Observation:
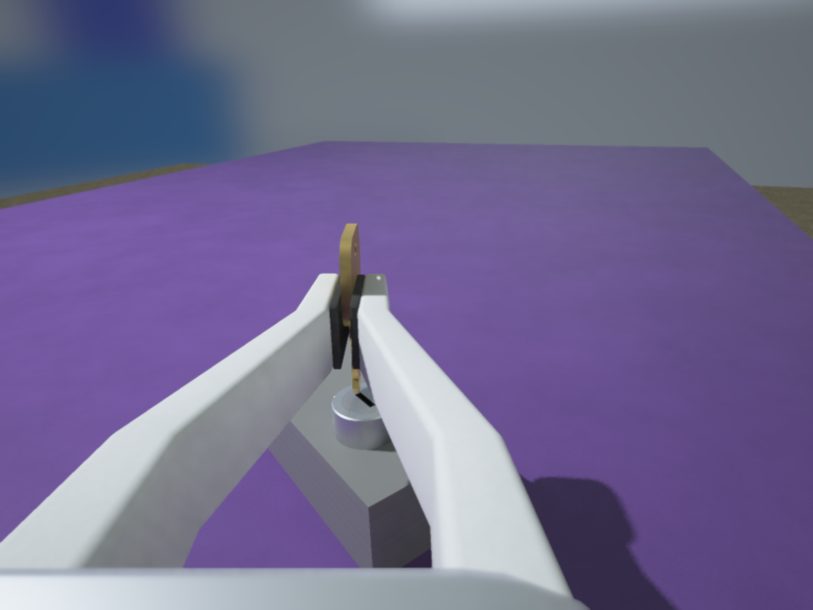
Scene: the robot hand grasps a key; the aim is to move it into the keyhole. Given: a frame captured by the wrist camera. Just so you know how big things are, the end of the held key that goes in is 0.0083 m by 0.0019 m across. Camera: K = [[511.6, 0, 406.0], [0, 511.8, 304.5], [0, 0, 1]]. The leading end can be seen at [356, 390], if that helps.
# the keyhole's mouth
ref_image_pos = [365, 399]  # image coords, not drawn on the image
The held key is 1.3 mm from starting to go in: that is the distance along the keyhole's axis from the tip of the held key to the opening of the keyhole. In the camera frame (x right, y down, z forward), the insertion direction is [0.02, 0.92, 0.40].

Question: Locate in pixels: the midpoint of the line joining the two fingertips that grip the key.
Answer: [353, 303]
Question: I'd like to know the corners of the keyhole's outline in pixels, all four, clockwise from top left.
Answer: [354, 394], [360, 392], [376, 405], [370, 407]
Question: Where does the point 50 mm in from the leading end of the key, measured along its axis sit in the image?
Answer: [349, 230]
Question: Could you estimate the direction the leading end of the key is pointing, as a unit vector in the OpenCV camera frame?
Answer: [0.00, 0.91, 0.41]
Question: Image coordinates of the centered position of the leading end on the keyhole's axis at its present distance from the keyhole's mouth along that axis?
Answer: [364, 396]
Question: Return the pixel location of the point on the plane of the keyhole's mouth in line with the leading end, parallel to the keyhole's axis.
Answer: [357, 394]
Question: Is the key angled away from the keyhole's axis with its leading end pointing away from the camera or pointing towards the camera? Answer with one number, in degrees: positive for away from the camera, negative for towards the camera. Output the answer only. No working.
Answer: 1.0
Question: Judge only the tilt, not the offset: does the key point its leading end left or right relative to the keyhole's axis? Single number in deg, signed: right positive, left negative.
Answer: -1.2
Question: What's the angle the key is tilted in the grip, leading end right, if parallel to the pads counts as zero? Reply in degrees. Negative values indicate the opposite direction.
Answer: 0.0
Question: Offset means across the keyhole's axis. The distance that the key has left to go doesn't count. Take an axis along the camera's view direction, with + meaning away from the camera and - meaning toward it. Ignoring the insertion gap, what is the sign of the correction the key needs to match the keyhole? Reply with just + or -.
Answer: -
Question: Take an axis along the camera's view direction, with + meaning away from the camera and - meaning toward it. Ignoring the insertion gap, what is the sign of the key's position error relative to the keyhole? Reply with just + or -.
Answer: +
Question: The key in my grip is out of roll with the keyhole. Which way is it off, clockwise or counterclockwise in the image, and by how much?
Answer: Clockwise, by 36.7°.
